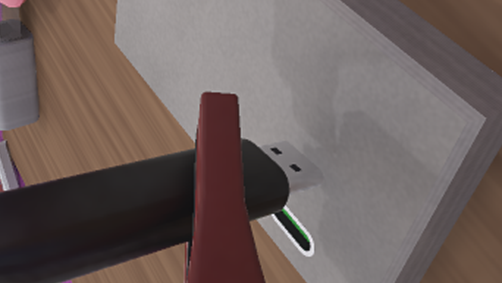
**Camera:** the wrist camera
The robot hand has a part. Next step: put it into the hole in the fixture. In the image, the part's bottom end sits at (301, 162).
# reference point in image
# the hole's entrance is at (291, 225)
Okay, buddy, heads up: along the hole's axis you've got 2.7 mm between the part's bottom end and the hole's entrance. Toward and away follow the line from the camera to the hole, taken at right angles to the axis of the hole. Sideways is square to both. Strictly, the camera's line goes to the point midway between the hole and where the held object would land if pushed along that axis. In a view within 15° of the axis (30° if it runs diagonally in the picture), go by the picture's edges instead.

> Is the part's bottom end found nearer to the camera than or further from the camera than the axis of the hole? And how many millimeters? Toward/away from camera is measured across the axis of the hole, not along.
nearer, 13 mm
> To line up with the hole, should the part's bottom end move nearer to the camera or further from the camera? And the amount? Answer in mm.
further, 13 mm
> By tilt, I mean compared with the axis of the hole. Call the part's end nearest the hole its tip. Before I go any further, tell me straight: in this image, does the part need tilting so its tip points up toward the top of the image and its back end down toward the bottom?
Yes
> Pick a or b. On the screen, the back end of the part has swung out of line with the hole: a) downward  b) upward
b
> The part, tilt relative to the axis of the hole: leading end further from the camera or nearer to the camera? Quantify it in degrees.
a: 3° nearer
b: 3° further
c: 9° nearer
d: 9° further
d
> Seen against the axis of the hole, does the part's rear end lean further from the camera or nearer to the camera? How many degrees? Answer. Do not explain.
nearer, 9°
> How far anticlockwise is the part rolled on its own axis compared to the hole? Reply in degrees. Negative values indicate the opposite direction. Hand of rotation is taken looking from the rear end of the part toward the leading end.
7
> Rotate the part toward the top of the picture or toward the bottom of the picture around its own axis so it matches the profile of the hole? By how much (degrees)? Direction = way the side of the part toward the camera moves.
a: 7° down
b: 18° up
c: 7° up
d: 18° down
a
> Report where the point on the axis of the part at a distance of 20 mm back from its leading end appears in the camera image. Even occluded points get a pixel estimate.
(172, 197)
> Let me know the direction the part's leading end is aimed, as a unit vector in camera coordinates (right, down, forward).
[0.79, -0.11, 0.60]
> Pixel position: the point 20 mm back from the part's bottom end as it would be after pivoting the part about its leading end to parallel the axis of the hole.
(166, 218)
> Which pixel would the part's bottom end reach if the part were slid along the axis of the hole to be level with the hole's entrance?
(318, 155)
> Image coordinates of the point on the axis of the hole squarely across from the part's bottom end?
(276, 232)
